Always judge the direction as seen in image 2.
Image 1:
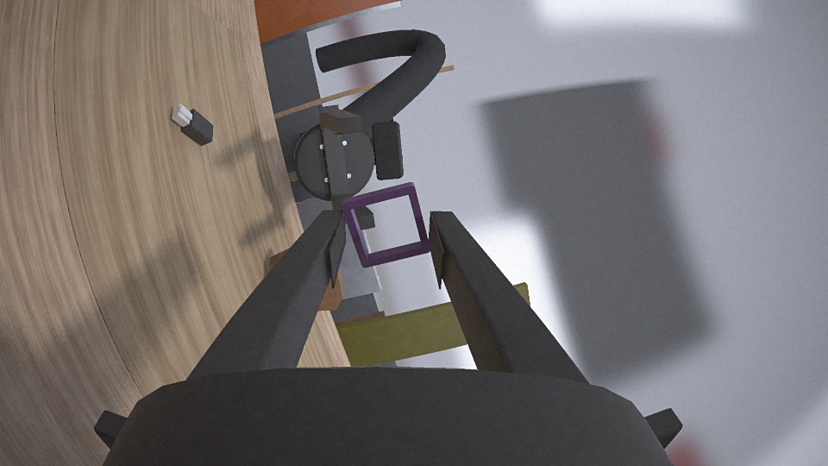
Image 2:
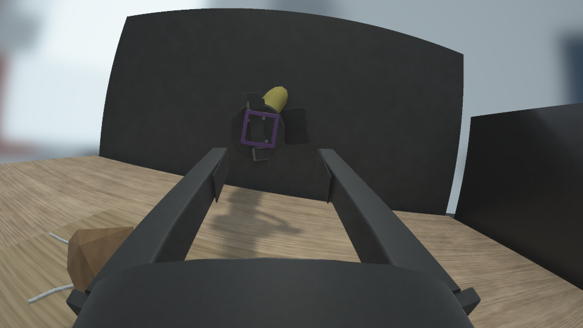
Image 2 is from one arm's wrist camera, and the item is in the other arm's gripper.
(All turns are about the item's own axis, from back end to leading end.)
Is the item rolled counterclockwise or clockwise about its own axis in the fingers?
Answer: clockwise
